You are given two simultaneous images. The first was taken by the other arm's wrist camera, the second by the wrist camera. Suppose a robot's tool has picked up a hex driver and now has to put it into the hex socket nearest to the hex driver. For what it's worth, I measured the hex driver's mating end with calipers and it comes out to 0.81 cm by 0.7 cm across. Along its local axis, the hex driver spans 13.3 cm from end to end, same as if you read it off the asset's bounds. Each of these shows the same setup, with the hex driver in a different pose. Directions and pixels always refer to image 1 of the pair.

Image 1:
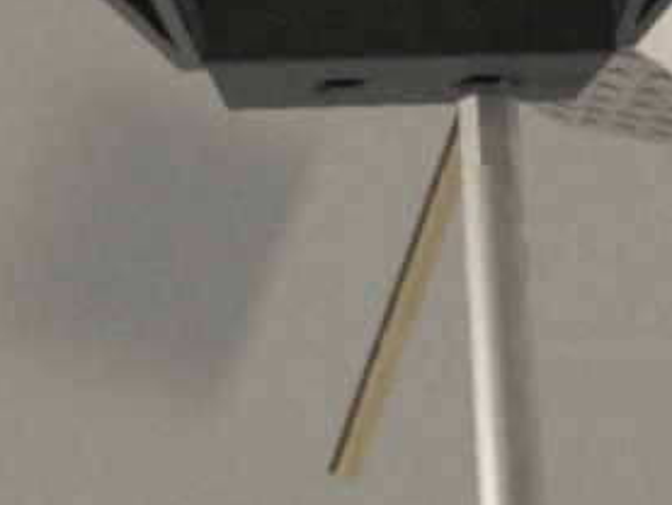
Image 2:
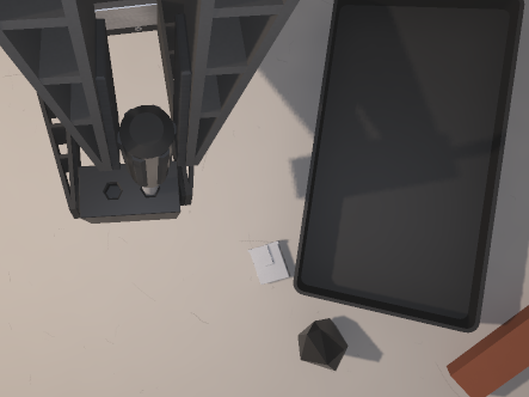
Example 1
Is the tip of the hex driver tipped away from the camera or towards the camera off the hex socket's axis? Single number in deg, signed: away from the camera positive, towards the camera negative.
0

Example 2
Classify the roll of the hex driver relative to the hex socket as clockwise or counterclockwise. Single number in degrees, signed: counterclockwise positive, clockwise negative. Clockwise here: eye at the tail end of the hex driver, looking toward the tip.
0
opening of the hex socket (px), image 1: (487, 83)
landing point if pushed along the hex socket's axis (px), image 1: (487, 83)
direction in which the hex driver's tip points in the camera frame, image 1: [-0.04, -0.95, 0.30]

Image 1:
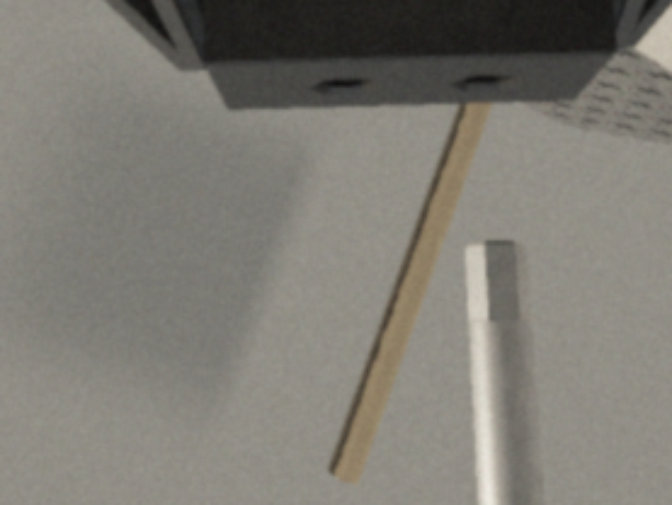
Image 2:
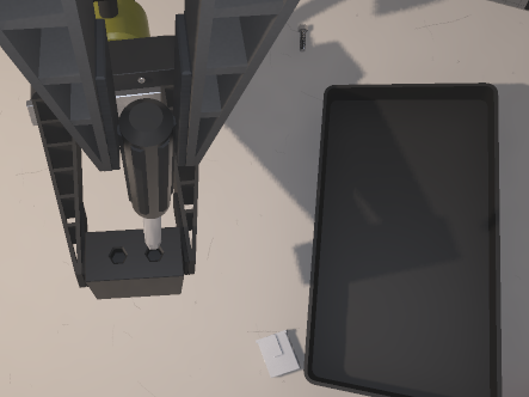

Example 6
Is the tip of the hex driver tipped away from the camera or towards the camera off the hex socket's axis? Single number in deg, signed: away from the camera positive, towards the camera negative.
0

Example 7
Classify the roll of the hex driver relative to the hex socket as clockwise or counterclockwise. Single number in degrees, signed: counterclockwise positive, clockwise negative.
0
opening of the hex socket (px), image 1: (487, 83)
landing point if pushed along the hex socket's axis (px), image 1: (486, 83)
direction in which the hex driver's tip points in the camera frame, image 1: [-0.04, -0.95, 0.30]

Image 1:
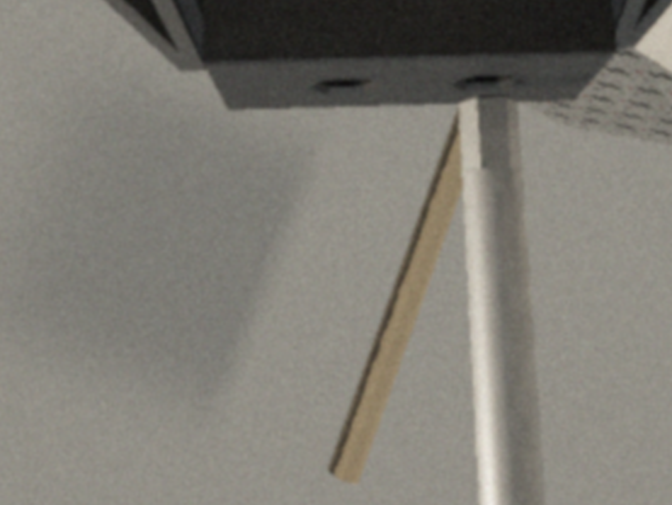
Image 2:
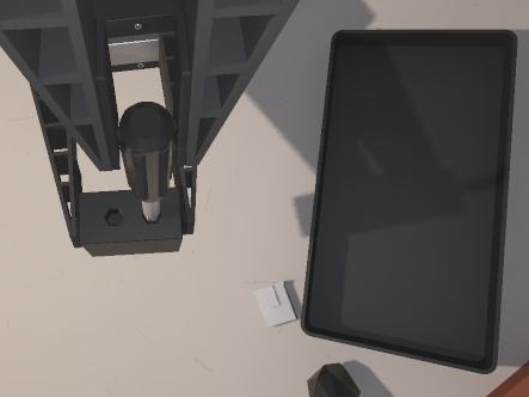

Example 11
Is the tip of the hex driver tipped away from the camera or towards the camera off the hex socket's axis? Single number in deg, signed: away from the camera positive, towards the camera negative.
0

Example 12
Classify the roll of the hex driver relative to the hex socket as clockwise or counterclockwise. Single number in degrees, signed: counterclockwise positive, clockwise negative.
0
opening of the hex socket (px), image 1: (487, 83)
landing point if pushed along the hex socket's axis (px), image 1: (487, 83)
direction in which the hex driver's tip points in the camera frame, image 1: [-0.04, -0.95, 0.30]

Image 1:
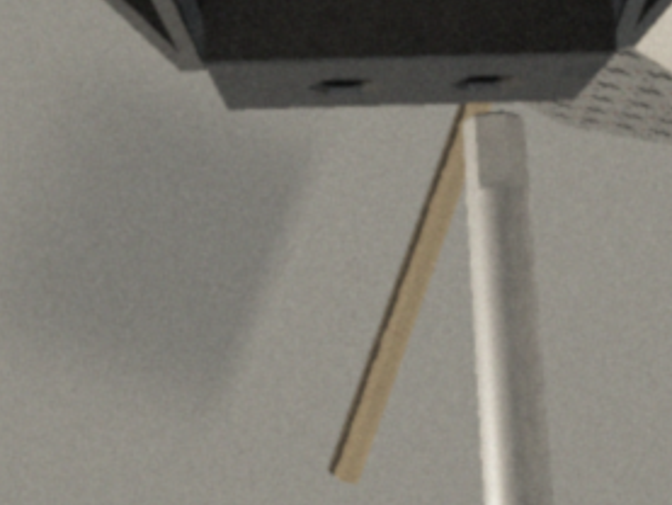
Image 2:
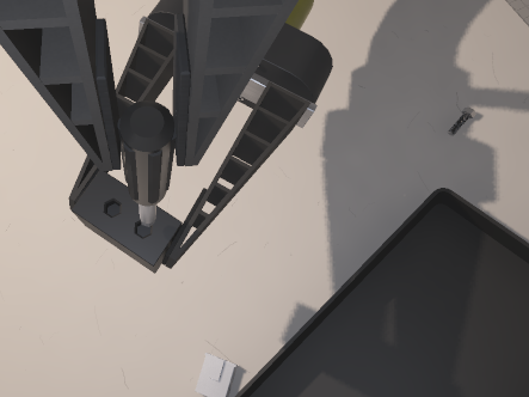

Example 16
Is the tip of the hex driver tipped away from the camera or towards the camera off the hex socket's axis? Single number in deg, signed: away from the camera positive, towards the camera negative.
3

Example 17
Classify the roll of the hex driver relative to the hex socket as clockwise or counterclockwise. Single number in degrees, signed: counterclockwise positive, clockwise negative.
14
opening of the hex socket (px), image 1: (487, 83)
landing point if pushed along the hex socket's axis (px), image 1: (490, 75)
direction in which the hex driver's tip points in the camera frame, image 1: [-0.04, -0.94, 0.34]

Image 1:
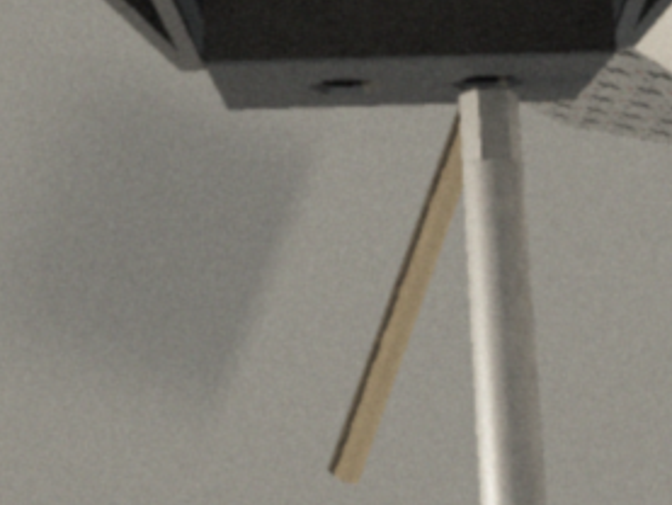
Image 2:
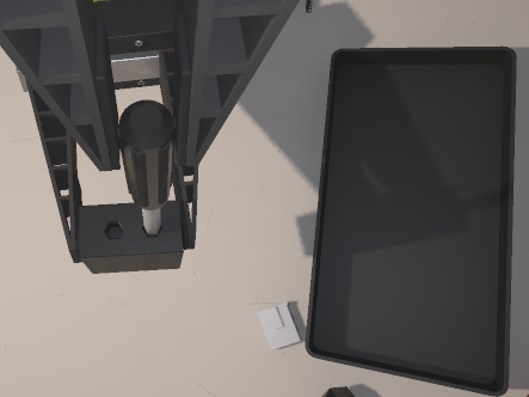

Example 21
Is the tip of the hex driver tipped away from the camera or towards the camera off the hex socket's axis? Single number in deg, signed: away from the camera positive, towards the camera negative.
0

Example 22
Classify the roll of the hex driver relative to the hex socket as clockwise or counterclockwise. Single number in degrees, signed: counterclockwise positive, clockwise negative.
0
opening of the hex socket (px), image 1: (487, 83)
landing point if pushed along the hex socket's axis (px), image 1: (488, 83)
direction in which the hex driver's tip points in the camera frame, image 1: [-0.04, -0.95, 0.30]
